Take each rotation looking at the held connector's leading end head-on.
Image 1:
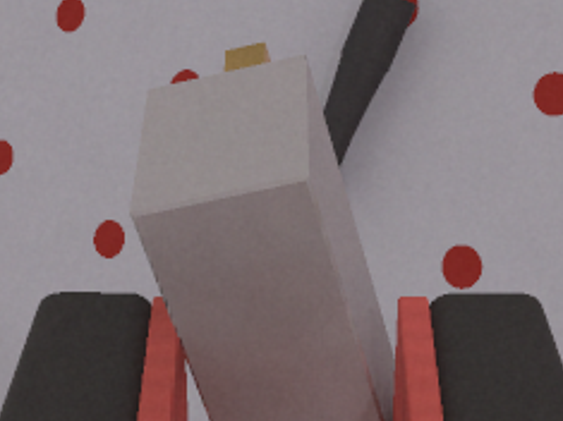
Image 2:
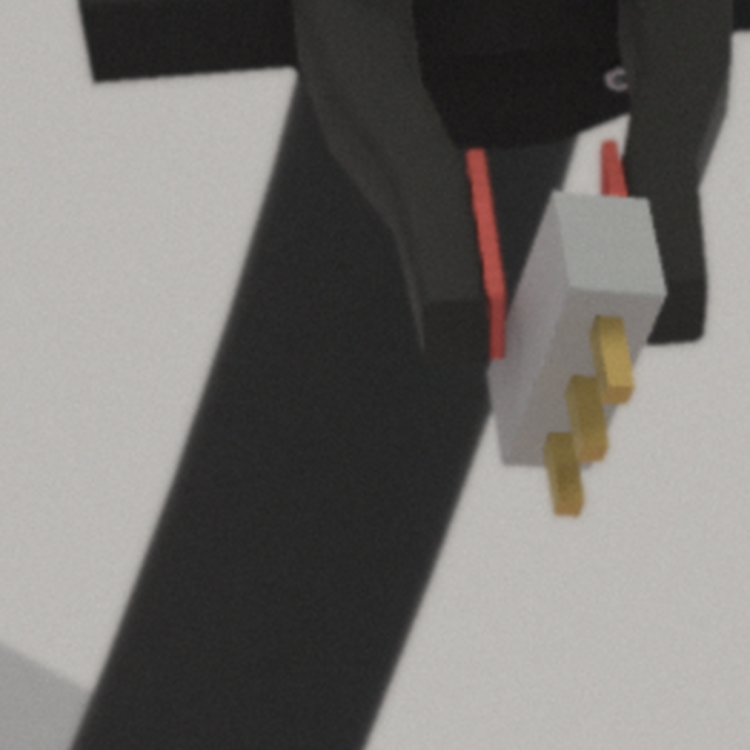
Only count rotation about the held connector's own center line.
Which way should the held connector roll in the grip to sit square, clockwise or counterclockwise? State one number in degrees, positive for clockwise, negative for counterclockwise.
-15
